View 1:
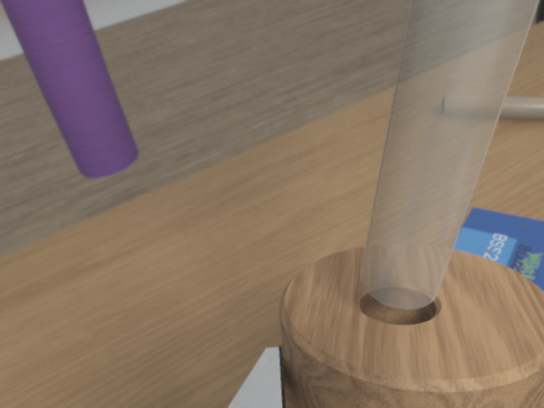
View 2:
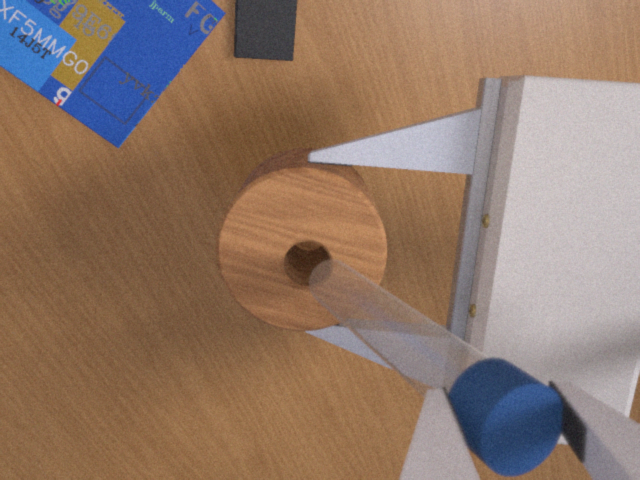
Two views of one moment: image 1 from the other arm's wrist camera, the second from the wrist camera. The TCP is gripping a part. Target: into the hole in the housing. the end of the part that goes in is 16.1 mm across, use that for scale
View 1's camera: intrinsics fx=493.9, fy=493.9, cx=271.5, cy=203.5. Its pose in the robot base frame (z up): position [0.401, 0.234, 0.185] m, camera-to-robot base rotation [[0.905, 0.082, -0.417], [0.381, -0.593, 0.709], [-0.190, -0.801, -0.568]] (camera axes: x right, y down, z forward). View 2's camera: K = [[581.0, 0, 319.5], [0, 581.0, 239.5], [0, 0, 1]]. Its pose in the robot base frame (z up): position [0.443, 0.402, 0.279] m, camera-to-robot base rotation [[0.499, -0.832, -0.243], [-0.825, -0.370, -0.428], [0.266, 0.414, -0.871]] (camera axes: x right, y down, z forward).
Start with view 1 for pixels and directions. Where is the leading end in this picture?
[398, 282]
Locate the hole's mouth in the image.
[397, 301]
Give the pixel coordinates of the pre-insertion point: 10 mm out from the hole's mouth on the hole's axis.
[398, 262]
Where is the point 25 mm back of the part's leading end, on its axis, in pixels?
[423, 185]
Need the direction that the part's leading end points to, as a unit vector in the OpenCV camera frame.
[-0.02, 0.78, 0.63]
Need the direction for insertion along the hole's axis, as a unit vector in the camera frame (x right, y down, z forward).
[0.06, 0.94, 0.32]
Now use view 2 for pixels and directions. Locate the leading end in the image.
[329, 280]
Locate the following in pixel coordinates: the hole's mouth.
[307, 264]
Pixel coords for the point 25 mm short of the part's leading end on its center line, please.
[358, 303]
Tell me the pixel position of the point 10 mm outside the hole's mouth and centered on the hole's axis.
[306, 274]
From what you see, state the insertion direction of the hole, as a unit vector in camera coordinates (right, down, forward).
[0.00, -0.28, 0.96]
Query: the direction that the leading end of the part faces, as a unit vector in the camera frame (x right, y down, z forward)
[-0.35, -0.22, 0.91]
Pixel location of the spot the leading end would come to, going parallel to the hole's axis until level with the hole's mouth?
[329, 271]
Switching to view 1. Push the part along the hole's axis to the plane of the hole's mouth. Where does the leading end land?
[397, 322]
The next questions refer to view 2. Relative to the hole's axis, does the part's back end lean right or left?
Right
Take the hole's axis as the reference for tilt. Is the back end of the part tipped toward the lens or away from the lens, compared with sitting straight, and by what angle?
Toward the lens, 3°
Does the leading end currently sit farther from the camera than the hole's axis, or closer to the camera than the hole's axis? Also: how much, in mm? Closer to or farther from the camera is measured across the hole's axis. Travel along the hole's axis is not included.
2.6 mm farther
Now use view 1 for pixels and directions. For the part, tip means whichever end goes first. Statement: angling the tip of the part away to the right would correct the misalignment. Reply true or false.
true
